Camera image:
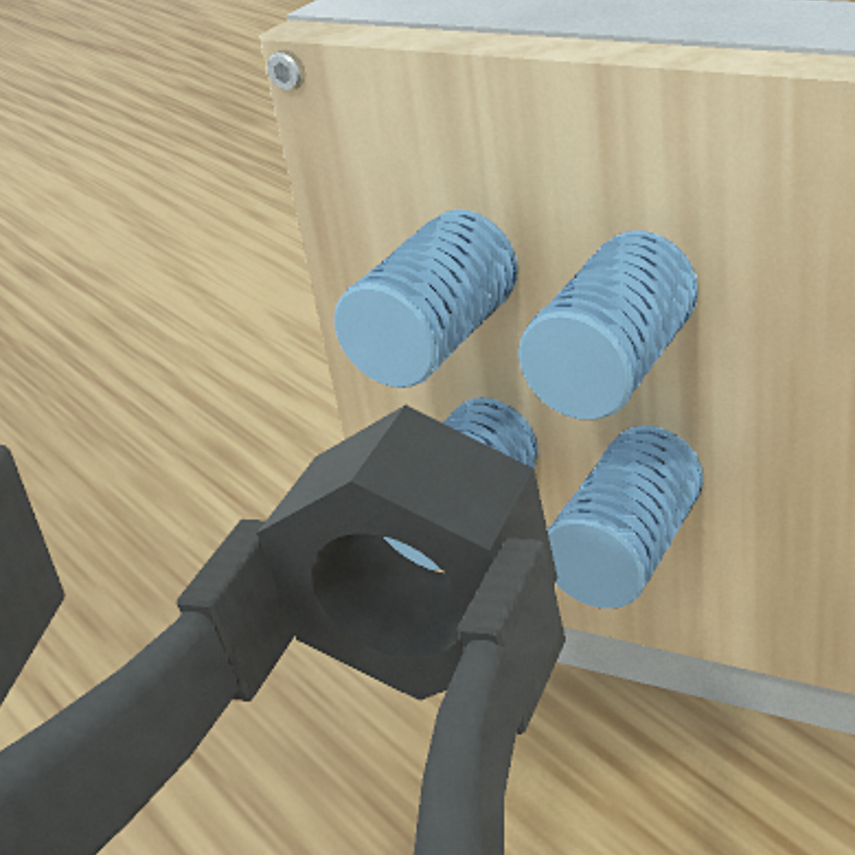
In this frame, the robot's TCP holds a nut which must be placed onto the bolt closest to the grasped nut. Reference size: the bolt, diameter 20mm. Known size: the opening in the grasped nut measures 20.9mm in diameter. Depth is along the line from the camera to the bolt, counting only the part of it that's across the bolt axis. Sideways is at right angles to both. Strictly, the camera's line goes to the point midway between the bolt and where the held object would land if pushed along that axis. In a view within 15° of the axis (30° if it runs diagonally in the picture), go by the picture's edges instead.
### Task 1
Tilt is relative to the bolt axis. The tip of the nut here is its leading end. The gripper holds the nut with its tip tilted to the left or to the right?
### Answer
The tip is tilted to the left.
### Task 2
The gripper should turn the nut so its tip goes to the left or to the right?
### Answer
So the tip goes to the right.
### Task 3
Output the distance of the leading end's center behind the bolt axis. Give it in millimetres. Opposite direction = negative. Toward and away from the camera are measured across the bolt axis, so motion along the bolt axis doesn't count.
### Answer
4.5
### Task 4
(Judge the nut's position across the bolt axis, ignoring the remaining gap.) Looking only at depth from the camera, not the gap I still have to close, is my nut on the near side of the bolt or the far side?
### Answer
It's on the far side.
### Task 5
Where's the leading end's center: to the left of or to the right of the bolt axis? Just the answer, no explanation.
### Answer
left
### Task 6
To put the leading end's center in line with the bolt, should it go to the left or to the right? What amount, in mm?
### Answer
right, 1.2 mm
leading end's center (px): [437, 515]
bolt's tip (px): [572, 369]
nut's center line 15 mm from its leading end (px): [393, 587]
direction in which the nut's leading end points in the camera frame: [0.27, -0.58, 0.77]
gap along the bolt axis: 37.6 mm
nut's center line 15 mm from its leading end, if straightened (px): [381, 582]
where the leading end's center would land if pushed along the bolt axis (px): [552, 381]
